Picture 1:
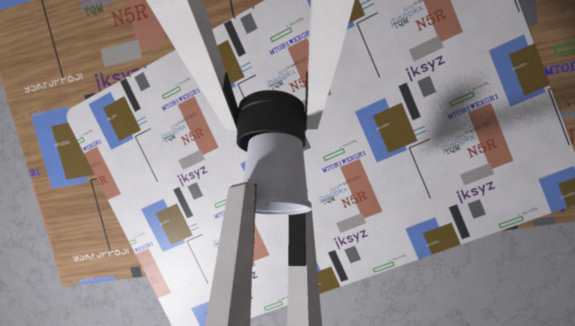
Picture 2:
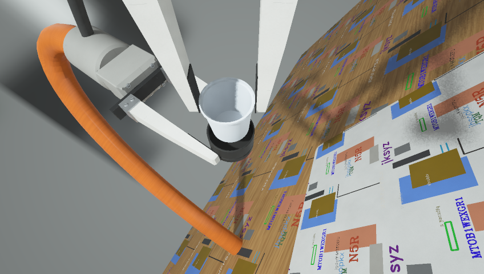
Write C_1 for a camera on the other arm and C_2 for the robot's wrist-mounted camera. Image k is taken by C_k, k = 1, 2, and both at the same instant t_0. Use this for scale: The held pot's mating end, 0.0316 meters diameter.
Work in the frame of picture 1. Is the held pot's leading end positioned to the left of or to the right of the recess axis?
Right
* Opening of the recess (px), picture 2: [230, 129]
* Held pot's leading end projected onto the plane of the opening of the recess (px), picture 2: [230, 126]
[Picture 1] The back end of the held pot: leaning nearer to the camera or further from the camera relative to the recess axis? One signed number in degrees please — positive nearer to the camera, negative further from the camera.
1
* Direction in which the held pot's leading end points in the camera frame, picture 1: [0.01, -0.94, 0.33]
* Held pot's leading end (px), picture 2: [230, 125]
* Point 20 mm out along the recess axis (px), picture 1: [270, 177]
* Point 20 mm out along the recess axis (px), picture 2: [229, 117]
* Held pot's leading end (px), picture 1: [275, 144]
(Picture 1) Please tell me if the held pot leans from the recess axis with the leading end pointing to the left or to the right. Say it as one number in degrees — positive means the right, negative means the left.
1
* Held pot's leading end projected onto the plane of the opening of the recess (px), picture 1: [275, 143]
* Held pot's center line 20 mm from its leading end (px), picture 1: [275, 177]
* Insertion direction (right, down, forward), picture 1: [0.00, -0.95, 0.31]
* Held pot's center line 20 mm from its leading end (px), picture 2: [228, 113]
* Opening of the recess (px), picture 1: [271, 145]
